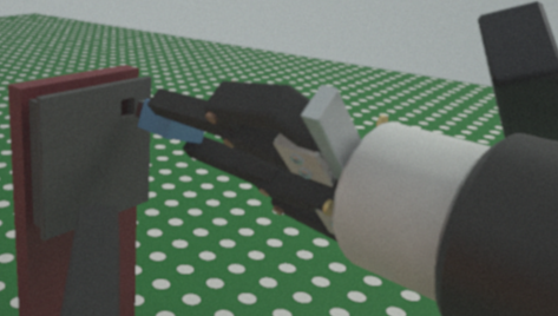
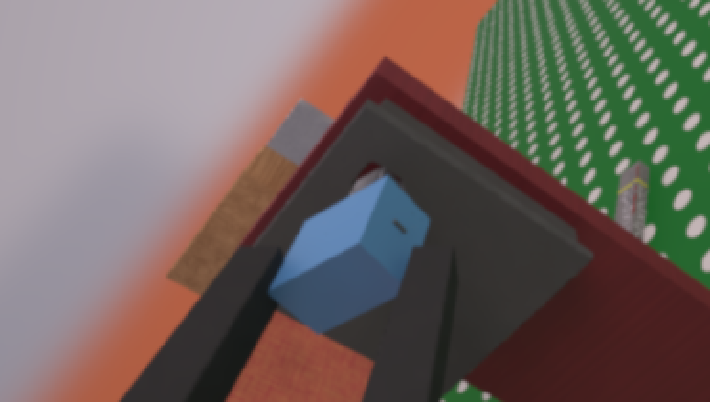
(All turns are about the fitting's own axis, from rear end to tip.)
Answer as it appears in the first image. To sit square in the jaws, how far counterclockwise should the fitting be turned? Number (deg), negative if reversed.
-32
